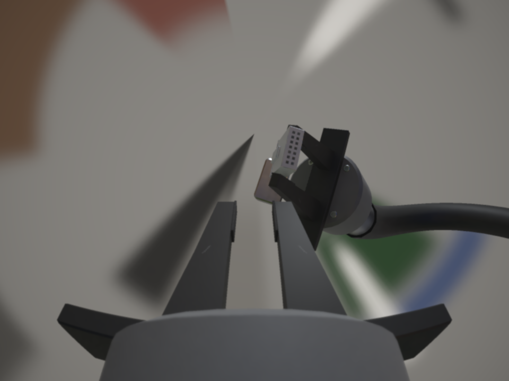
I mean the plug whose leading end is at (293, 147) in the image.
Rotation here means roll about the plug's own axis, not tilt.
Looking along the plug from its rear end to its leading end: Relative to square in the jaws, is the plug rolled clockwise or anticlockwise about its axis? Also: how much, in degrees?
5° clockwise
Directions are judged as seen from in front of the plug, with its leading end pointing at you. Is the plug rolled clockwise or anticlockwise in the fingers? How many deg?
5° anticlockwise
